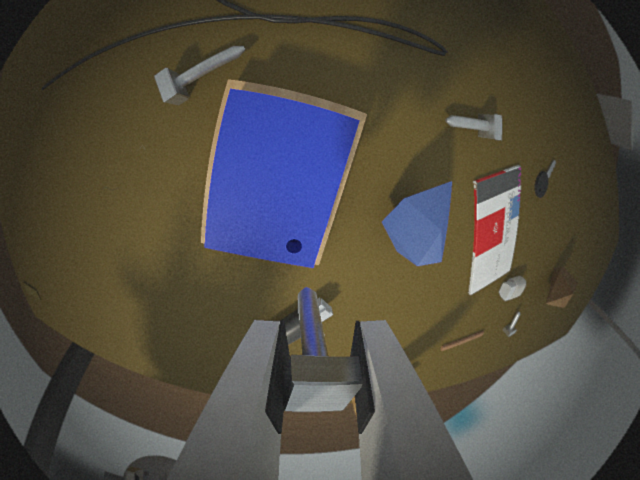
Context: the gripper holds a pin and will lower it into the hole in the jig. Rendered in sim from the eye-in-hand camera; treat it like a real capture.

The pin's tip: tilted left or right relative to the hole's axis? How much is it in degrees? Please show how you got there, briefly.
Tip at (306,289)
30 mm back along its center line: (316,365)
If it were straight, that would be at (318,366)
The difference has a component of 1.6 px left
At about 4.26 px/mm, that's 1.6 / 4.26 = 0.4 mm
Its rear end leans asin(0.4 / 30) = 1° that way, so its tip points right
Answer: 1° right

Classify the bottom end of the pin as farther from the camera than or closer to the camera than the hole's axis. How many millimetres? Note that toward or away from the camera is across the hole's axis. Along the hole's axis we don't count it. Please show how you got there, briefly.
Tip at (306,289), hole at (294,246)
Gap along the axis ≈ 20.7 mm
Pushed straight in, it lands at (301,258)
Its miss has a component of 12.6 px farther from the camera
Scale that way ≈ 2.15 px/mm
Offset = 12.6 / 2.15 = 5.9 mm
Answer: 5.9 mm farther
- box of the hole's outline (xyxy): [286, 239, 302, 253]
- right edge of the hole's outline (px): (302,245)
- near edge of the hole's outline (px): (293,239)
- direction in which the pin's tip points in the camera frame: [-0.13, -0.42, 0.90]
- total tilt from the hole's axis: 1°
